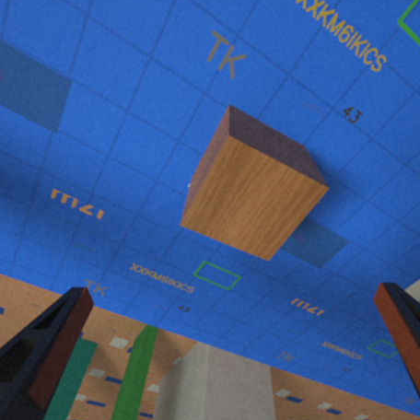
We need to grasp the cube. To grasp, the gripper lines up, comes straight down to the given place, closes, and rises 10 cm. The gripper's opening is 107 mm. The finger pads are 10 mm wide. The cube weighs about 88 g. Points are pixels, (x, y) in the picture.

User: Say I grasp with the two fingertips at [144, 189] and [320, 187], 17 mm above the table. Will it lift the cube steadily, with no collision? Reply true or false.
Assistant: true
